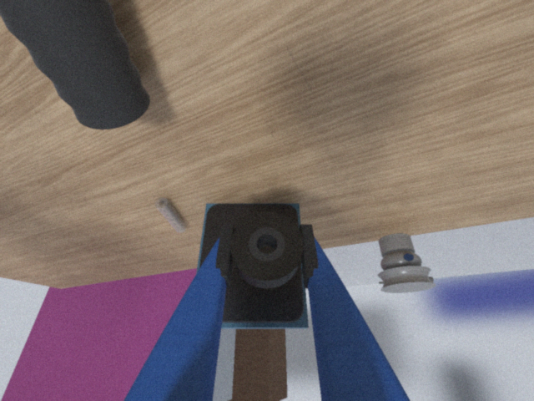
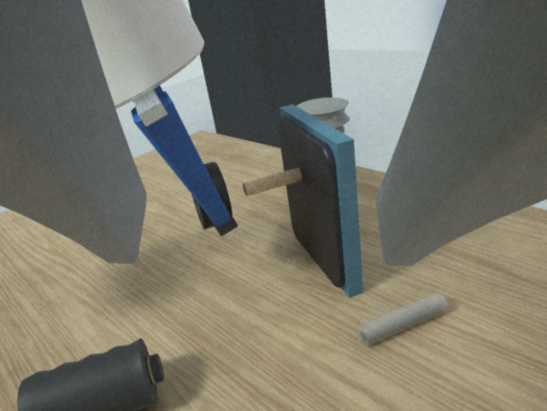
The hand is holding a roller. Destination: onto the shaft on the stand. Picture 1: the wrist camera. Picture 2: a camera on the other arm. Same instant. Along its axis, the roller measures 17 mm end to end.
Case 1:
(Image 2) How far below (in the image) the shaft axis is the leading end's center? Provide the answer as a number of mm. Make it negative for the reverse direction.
-2.5
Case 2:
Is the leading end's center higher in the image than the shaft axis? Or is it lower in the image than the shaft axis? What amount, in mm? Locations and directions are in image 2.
higher, 2.5 mm
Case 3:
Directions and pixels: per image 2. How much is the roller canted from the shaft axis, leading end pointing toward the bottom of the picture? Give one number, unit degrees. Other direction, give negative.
0
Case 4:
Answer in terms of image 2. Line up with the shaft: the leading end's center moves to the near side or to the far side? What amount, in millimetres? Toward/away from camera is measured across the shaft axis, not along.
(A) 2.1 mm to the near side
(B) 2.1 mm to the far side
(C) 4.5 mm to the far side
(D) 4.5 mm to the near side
D
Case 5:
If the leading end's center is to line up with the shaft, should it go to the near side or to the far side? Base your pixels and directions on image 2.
near side
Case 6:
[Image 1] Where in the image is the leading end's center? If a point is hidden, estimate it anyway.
(267, 255)
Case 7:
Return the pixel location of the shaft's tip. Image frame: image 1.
(258, 261)
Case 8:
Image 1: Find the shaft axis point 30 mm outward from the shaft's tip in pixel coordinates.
(256, 242)
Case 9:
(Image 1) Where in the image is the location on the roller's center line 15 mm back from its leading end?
(267, 245)
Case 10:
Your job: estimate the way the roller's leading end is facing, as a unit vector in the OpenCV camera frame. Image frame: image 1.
[0.00, 0.52, 0.86]
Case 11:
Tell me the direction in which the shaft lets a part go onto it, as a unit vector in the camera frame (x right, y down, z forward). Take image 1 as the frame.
[0.00, 0.52, 0.86]
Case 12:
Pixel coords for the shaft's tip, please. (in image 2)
(244, 189)
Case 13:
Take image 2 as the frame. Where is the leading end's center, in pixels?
(223, 191)
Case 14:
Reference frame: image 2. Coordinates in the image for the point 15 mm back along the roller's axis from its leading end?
(198, 198)
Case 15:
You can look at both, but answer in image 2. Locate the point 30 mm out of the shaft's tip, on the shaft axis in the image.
(194, 204)
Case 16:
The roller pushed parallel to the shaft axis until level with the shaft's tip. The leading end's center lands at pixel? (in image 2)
(242, 186)
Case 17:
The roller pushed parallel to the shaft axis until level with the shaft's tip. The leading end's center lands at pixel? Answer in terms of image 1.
(267, 261)
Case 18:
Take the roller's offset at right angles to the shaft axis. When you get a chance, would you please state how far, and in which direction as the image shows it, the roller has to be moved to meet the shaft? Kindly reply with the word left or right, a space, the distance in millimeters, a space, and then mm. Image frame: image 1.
left 5.1 mm
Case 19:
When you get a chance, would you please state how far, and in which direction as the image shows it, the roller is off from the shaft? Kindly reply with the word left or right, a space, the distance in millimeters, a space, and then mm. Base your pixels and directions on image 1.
right 5.1 mm
